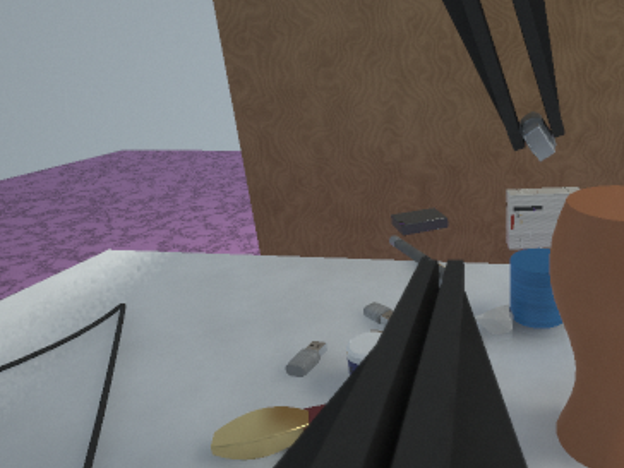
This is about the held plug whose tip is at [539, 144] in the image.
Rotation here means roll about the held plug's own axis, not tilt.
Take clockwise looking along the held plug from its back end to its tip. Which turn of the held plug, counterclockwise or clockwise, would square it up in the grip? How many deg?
counterclockwise, 15.2°
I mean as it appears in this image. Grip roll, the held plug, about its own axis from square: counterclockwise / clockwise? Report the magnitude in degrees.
counterclockwise, 15.2°
